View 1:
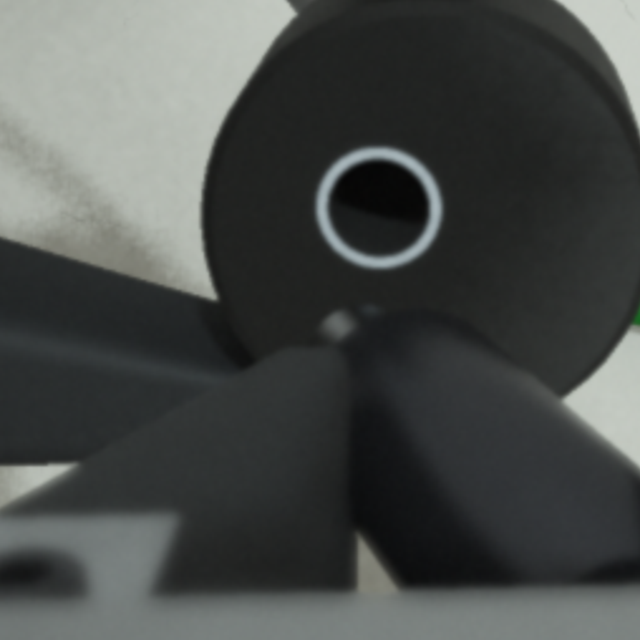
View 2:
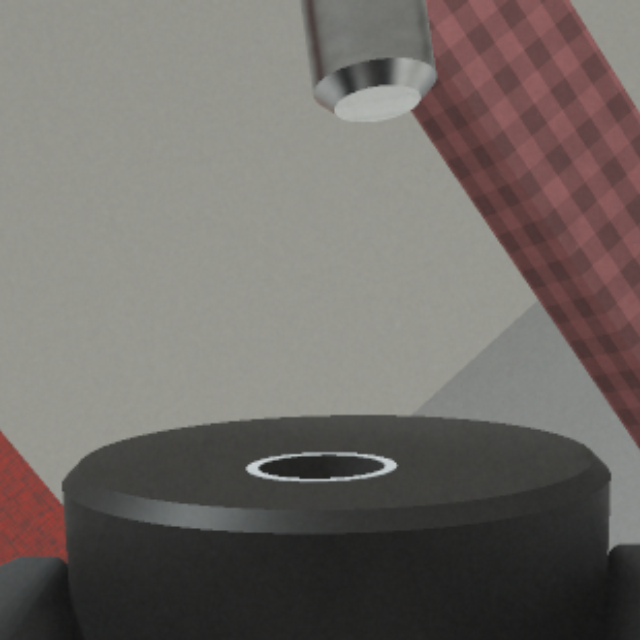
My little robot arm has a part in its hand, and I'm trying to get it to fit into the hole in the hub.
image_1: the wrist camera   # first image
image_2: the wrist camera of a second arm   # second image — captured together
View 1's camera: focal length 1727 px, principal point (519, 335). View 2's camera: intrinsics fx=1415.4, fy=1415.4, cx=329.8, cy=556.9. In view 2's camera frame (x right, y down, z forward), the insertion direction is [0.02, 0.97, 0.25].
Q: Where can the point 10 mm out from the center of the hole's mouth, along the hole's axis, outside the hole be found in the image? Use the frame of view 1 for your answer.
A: (372, 239)
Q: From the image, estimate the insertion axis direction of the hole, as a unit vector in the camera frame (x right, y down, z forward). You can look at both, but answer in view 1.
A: [-0.01, -0.34, 0.94]
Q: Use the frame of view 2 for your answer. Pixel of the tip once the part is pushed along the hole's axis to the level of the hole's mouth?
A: (381, 463)
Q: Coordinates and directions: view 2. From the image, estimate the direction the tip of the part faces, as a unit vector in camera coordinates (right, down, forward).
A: [0.14, 0.99, -0.08]
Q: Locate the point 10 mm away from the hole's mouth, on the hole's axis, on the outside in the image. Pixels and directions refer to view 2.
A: (318, 335)
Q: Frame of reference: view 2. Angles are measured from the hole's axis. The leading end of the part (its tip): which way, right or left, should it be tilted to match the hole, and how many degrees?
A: Left, 7.0°
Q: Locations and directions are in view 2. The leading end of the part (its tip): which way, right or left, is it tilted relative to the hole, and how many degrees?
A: Right, 7.0°
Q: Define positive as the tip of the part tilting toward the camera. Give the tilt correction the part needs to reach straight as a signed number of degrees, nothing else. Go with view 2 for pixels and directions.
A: -19.3
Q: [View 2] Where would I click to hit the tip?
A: (377, 104)
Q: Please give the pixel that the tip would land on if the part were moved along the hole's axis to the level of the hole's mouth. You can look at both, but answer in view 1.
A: (375, 255)
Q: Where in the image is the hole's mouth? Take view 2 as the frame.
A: (321, 466)
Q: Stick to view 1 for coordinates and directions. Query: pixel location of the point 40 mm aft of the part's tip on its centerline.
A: (540, 557)
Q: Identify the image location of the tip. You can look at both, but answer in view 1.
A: (354, 355)
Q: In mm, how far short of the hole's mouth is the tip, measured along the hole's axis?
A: 27 mm
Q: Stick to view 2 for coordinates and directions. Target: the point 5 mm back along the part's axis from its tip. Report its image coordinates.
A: (368, 38)
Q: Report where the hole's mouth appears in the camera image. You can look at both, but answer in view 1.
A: (379, 208)
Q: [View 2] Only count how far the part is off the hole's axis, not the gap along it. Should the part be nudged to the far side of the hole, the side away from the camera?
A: No
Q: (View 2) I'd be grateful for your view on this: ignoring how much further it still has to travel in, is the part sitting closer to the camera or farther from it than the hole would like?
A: farther
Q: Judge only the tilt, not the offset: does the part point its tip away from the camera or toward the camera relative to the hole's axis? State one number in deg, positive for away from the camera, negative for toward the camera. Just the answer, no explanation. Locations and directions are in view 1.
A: 6.6
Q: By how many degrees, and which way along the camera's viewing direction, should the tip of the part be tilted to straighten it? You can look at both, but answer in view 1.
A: 6.6° toward the camera
